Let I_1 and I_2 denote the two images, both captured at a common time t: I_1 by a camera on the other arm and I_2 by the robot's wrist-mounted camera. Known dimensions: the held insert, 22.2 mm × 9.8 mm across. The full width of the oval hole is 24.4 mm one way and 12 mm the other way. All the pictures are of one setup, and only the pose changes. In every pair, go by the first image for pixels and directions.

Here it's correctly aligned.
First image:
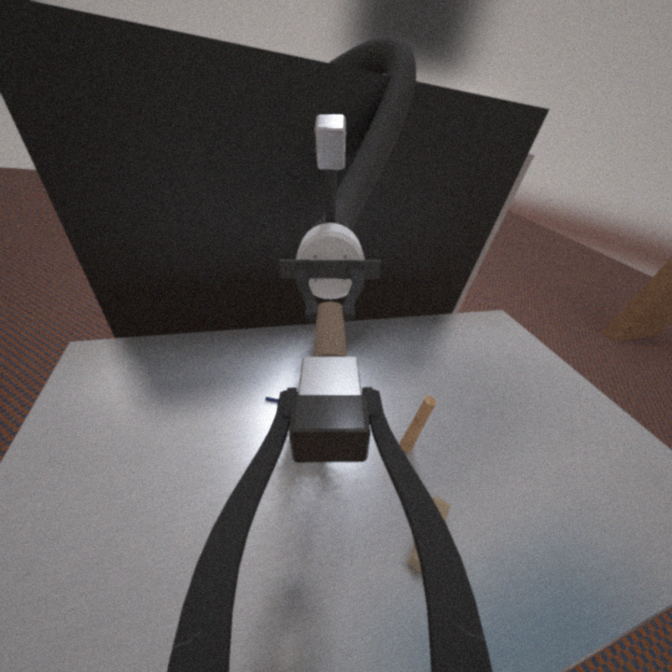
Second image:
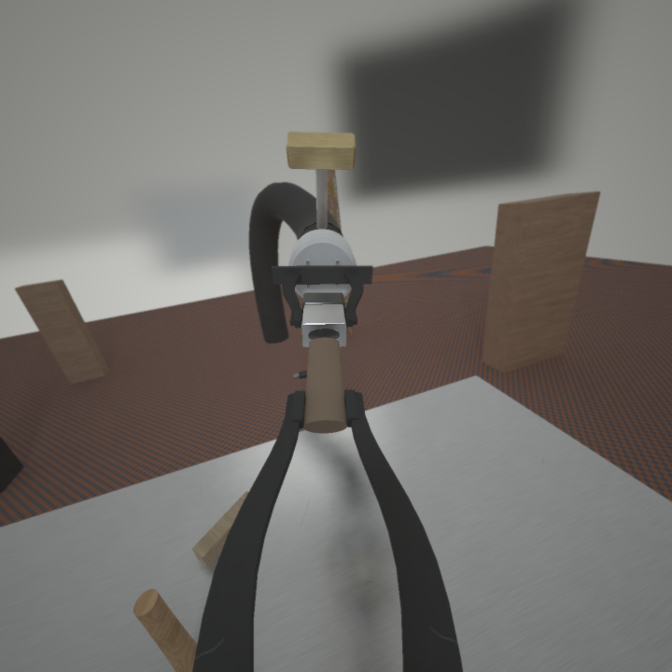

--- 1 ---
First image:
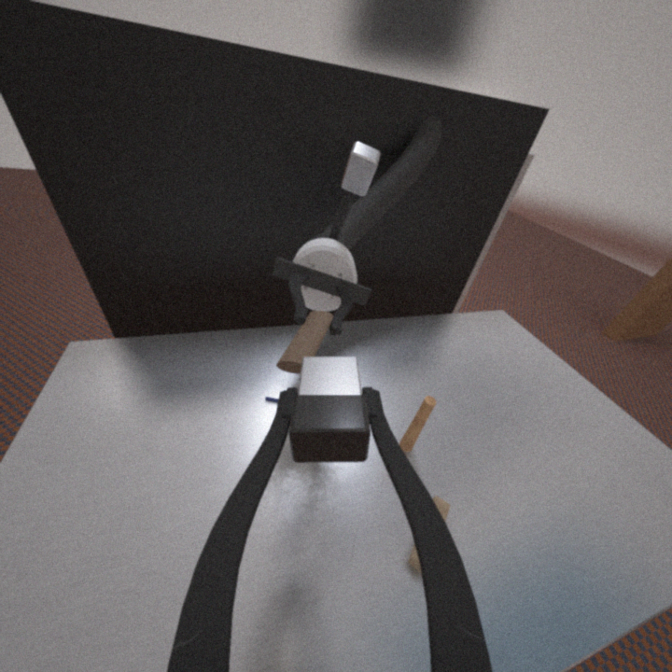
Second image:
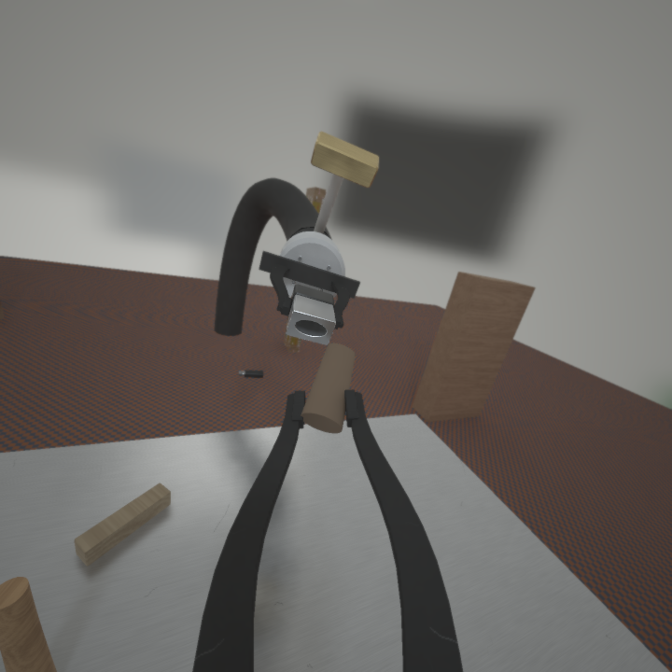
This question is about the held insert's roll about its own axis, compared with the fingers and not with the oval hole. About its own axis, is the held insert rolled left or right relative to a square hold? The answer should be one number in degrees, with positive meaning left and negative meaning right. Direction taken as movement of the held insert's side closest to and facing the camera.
19.1

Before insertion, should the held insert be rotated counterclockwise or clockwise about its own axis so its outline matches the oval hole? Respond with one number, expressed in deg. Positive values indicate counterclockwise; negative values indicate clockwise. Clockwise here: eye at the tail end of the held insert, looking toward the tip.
0.1

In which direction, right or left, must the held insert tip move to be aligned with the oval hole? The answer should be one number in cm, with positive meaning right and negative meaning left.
2.45

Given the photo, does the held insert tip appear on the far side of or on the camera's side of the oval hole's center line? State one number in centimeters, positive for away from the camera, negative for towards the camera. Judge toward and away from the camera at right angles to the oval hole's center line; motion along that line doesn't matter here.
0.87
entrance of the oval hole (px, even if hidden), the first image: (330, 370)
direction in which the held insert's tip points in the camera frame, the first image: [-0.21, 0.50, -0.84]

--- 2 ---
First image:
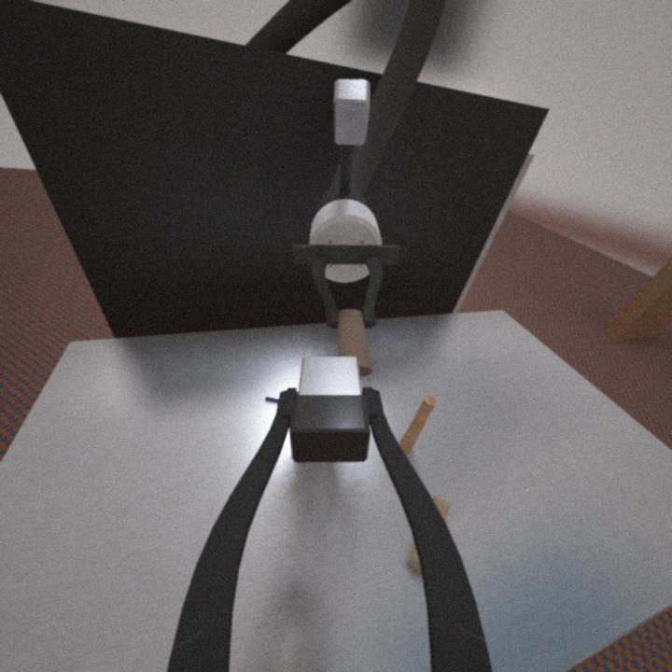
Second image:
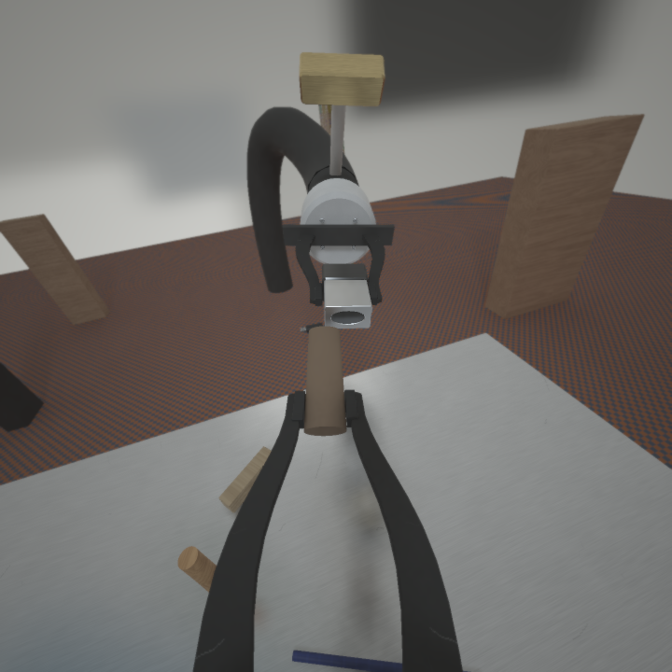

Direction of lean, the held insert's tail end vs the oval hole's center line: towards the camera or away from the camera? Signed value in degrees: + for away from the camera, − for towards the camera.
-1.2

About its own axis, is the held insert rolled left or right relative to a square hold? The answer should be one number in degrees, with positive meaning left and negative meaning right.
0.0

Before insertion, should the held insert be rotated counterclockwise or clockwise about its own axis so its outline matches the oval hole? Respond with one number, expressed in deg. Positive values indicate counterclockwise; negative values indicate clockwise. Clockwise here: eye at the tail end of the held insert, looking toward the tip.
0.0

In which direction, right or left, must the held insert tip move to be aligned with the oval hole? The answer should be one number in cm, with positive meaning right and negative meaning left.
-1.65

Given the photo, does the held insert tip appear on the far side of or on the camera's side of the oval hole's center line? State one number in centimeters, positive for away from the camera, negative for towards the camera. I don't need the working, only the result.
0.77
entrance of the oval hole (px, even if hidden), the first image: (330, 370)
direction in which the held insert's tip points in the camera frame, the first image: [0.01, 0.55, -0.84]

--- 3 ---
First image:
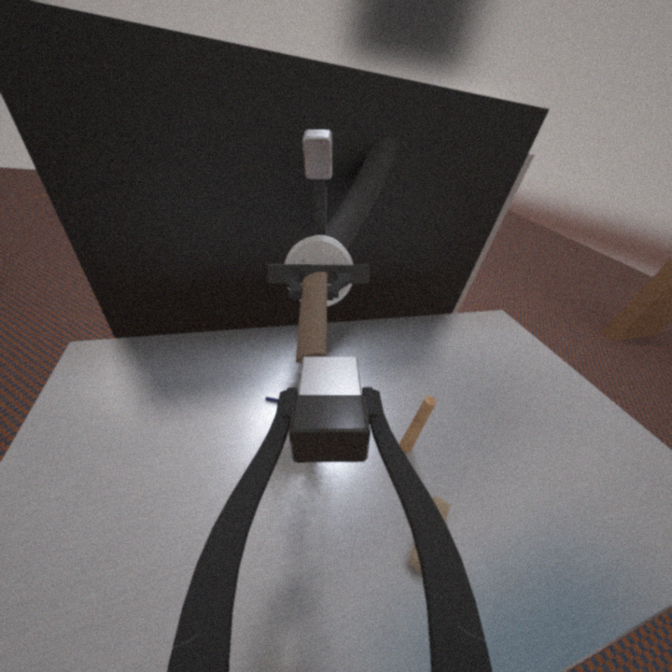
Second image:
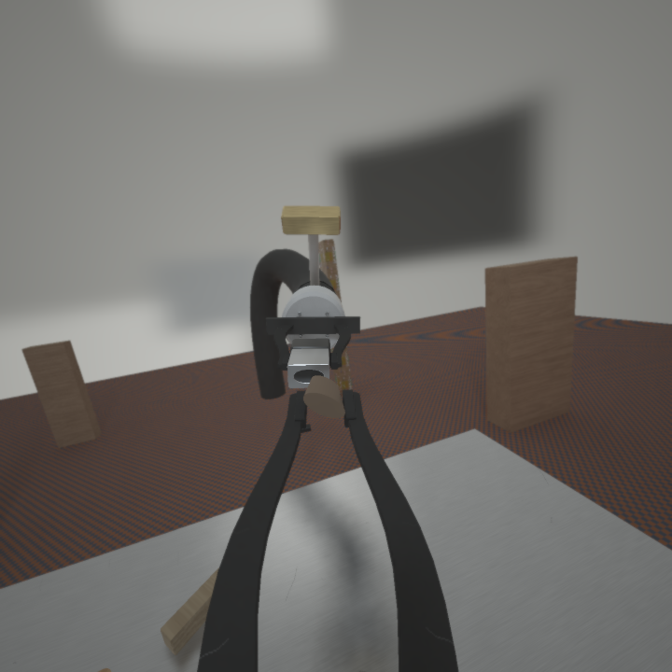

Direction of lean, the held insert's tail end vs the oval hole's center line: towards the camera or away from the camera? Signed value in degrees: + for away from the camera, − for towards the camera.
-21.3

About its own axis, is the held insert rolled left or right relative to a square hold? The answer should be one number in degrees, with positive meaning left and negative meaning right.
24.8

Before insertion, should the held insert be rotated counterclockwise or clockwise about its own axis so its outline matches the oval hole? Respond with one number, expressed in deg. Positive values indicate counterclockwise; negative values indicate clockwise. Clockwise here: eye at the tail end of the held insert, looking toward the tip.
24.7

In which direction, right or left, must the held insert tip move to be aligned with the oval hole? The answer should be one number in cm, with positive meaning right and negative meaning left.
1.28
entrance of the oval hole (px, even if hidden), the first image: (330, 370)
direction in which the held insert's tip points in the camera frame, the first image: [0.01, 0.80, -0.59]

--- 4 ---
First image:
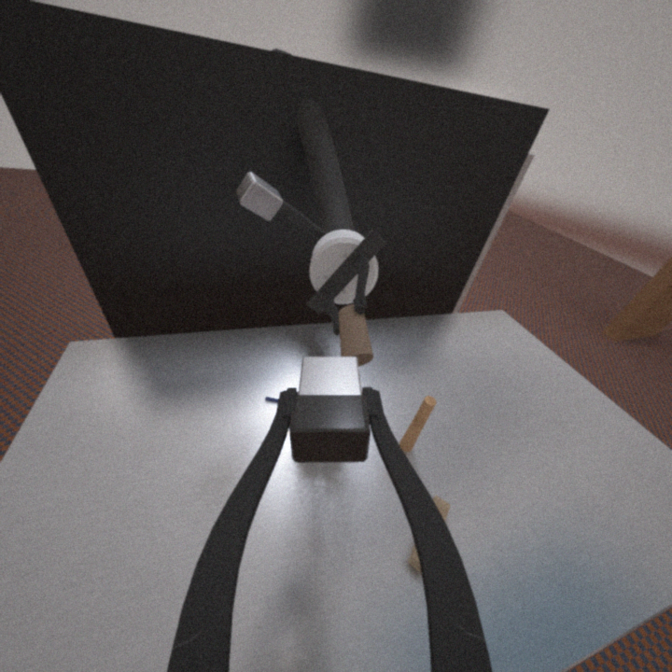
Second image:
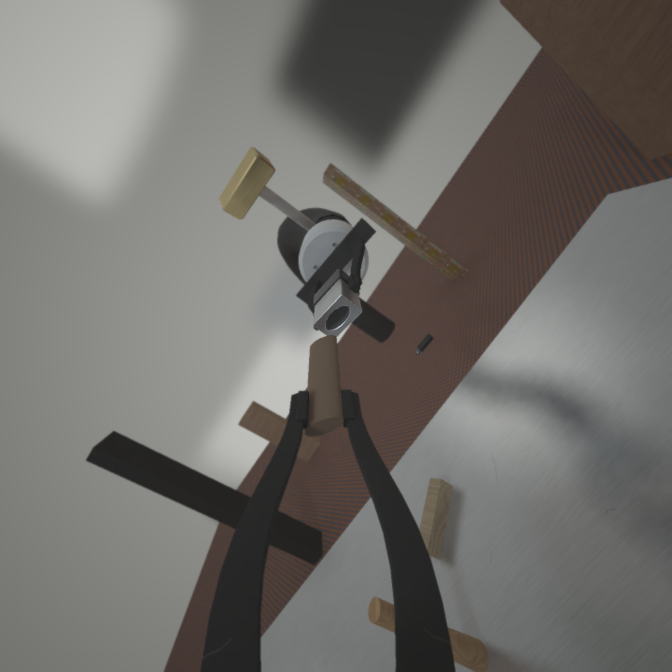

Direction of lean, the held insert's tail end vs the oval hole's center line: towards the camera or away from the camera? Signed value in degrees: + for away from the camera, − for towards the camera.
1.4

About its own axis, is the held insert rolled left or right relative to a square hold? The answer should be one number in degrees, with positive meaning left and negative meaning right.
-29.0

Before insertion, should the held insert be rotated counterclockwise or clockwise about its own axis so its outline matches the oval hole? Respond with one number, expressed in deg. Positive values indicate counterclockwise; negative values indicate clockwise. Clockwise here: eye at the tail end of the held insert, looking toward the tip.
20.4

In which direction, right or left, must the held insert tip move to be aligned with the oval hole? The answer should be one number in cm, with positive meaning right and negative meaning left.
-1.79

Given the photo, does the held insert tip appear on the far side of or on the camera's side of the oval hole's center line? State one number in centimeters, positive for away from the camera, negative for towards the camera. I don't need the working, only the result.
0.27
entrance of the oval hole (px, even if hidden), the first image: (330, 370)
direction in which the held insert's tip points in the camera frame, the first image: [0.02, 0.51, -0.86]
